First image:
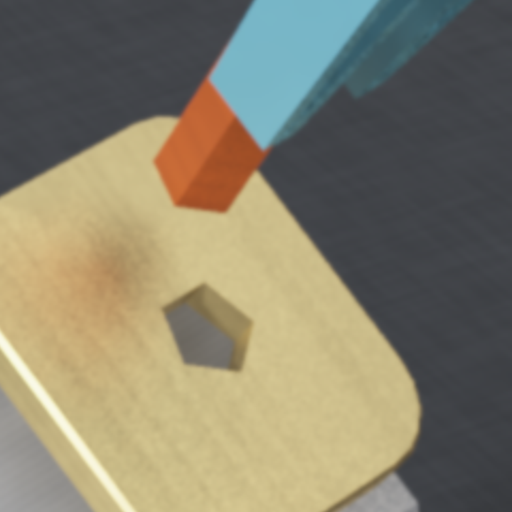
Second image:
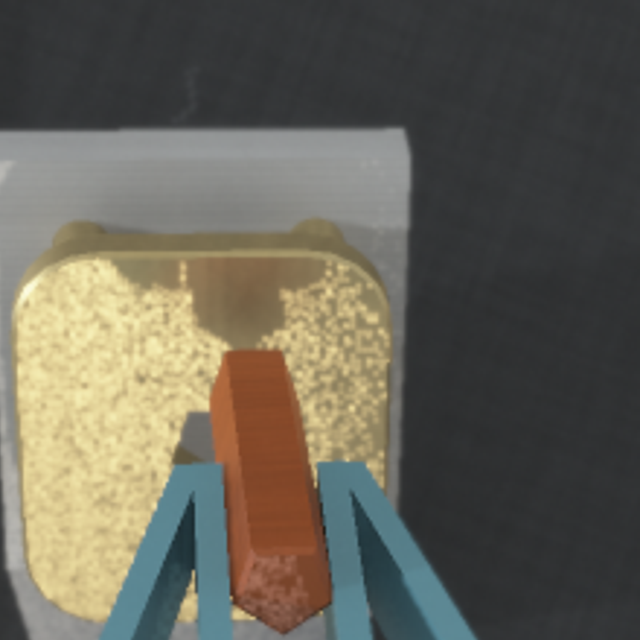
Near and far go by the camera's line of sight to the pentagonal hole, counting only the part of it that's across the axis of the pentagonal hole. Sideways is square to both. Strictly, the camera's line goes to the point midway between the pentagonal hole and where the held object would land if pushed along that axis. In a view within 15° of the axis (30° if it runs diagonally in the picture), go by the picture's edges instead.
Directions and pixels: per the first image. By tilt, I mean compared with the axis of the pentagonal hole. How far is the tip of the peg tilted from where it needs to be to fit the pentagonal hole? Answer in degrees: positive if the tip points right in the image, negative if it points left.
+5°

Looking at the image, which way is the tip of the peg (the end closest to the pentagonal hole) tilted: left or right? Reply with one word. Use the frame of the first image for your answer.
right

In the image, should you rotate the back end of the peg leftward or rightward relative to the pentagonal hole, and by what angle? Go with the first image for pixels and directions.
Rightward, 5°

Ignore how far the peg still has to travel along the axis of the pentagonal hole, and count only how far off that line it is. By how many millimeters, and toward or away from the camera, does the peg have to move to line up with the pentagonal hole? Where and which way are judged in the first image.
4.6 mm toward the camera.

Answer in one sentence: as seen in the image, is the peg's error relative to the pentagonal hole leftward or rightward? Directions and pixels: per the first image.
Its error is leftward.

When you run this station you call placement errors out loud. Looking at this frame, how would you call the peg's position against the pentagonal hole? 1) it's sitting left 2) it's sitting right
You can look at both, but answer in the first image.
1

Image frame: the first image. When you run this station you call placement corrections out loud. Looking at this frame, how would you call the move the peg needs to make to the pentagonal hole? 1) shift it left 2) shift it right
2

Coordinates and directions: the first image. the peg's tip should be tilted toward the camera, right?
no
